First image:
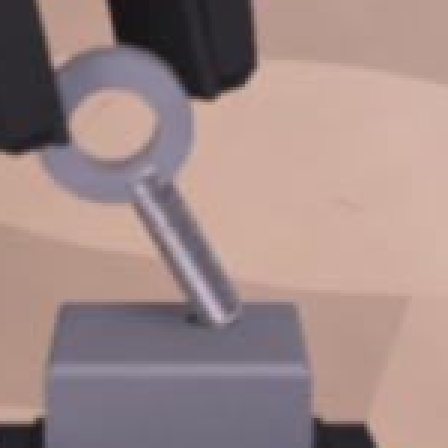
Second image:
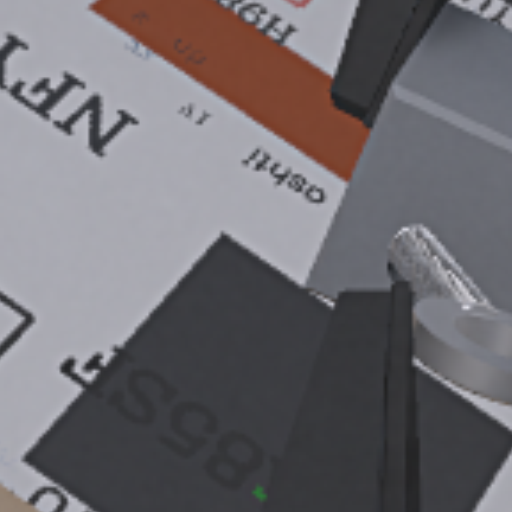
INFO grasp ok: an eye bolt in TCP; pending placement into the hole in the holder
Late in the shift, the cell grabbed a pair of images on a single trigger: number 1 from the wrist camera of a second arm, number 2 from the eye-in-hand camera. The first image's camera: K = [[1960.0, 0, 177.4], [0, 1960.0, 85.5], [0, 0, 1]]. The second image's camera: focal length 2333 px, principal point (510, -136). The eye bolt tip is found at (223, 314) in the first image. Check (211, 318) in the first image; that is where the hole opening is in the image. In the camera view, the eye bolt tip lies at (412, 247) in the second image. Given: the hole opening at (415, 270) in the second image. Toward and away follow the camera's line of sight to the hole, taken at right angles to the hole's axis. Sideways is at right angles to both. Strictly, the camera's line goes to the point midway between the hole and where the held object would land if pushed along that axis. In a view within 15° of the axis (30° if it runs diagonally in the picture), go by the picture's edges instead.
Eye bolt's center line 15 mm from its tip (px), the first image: (139, 170)
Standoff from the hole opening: 1.0 mm
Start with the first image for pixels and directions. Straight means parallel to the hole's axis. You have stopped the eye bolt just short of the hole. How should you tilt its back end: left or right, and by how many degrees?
Right, 27°
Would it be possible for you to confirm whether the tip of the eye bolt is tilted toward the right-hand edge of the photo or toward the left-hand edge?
It is tilted toward the right-hand edge.
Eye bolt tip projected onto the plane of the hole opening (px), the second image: (415, 242)
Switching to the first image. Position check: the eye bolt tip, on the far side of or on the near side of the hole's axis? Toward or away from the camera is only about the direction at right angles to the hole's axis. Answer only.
Near side
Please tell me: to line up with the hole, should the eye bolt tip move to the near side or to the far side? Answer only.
Far side
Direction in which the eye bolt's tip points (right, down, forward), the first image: [0.46, 0.82, 0.35]
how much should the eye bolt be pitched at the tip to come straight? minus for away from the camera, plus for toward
+14°
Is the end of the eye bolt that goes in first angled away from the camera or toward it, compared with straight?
away
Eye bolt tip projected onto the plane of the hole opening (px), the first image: (222, 326)
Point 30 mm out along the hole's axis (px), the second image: (315, 458)
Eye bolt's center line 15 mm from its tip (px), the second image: (474, 327)
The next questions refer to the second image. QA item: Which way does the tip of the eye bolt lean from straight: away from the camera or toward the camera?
The tip leans 15° away from the camera.
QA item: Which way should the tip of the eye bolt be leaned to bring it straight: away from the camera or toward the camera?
The tip should be leaned 15° toward the camera.
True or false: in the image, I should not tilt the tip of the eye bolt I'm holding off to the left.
True
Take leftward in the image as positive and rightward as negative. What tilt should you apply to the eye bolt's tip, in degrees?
-26°
